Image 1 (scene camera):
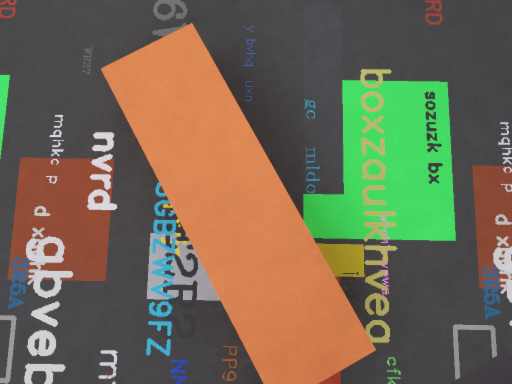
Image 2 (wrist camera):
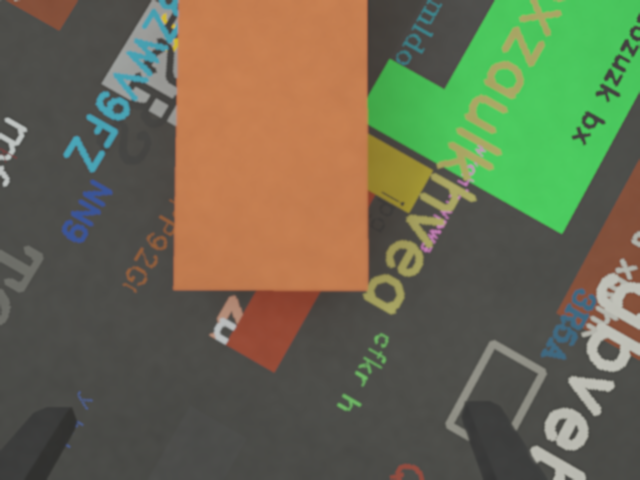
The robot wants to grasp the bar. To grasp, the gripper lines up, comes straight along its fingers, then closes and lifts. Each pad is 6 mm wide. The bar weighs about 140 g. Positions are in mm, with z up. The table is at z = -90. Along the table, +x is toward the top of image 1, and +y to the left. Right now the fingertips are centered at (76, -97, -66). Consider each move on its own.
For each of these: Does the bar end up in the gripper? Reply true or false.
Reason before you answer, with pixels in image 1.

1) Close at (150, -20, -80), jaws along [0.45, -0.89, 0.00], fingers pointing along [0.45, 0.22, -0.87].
Open fingertips: (58, 273) and (241, 183)
Their height above the table: 10 mm
Way in: a finger hits the bar at (268, 200).
Answer: false

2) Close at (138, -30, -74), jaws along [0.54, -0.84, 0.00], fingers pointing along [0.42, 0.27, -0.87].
Open fingertips: (77, 316) and (259, 202)
Their height above the table: 16 mm
Way in: a finger hits the bar at (286, 212).
Answer: false
